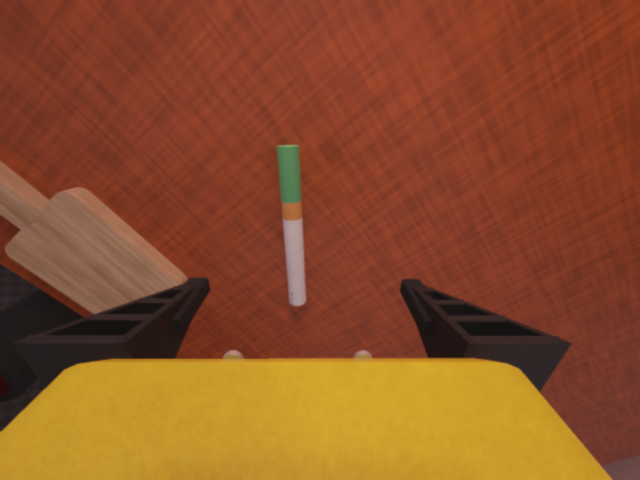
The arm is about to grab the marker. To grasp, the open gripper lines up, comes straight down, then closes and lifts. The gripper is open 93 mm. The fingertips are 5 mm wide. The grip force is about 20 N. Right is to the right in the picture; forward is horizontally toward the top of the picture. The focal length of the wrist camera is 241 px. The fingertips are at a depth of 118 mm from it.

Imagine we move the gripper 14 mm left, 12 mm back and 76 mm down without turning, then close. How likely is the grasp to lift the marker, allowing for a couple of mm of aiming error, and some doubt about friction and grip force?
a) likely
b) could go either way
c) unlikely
c
